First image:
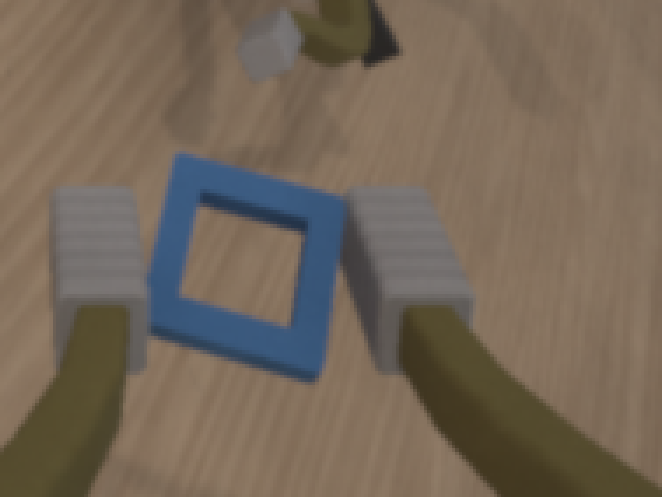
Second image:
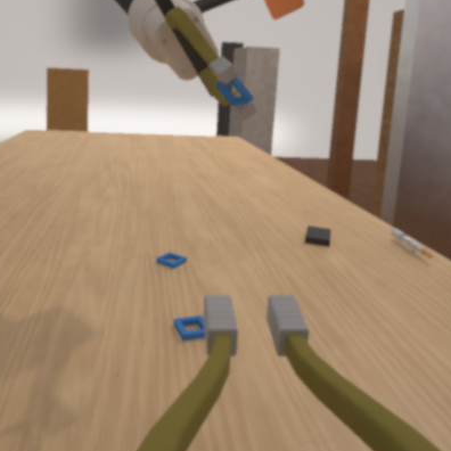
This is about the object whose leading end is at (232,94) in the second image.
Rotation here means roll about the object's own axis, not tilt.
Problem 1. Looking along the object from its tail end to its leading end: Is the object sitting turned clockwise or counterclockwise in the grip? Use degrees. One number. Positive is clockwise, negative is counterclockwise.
16
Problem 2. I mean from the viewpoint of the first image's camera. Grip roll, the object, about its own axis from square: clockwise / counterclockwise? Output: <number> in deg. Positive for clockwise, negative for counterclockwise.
16
